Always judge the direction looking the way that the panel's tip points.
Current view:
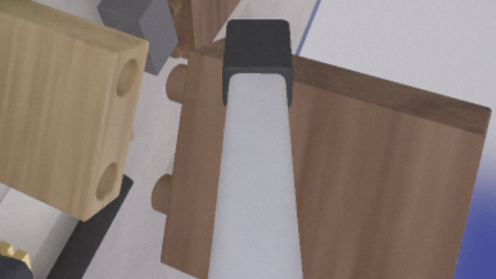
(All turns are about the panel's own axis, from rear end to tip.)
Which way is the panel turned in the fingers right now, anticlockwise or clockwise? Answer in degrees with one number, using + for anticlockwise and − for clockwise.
-19.2
